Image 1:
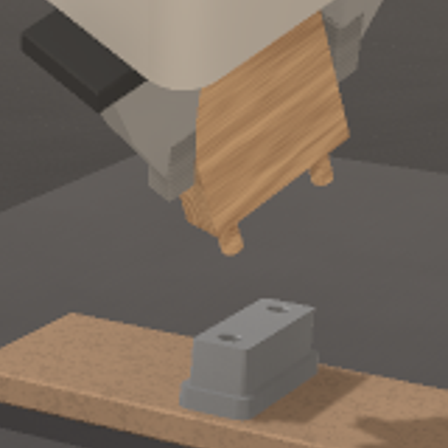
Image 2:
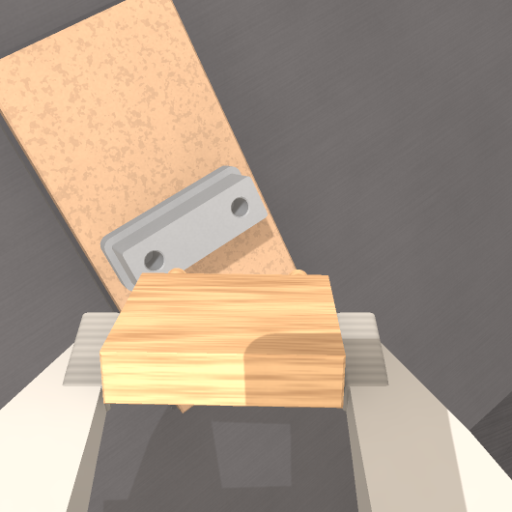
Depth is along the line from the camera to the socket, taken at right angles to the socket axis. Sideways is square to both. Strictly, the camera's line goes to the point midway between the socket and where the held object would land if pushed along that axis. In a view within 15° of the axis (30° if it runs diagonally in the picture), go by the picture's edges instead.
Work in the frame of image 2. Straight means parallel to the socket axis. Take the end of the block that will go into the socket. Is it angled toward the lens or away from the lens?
Away from the lens

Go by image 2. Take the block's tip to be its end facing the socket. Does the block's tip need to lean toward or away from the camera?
It needs to lean toward the camera.

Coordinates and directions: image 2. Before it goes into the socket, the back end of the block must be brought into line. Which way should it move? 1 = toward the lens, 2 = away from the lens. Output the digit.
2

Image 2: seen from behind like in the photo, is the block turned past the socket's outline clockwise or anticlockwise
clockwise

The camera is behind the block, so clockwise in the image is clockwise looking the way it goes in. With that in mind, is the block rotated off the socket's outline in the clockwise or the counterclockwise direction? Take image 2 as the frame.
It's rotated off in the clockwise direction.

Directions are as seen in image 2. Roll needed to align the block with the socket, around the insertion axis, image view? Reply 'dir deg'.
ccw 25.3

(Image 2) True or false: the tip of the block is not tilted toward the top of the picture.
False

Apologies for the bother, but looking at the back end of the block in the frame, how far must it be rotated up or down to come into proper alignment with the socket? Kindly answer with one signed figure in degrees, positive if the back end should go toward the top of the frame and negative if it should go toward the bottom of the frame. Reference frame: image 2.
+19.9°

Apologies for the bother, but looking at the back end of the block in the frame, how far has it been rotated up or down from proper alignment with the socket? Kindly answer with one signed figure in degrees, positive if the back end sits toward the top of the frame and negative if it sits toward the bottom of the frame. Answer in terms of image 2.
-19.9°

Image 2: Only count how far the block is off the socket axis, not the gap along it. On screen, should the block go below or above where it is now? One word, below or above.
above

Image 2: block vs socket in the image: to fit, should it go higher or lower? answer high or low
high
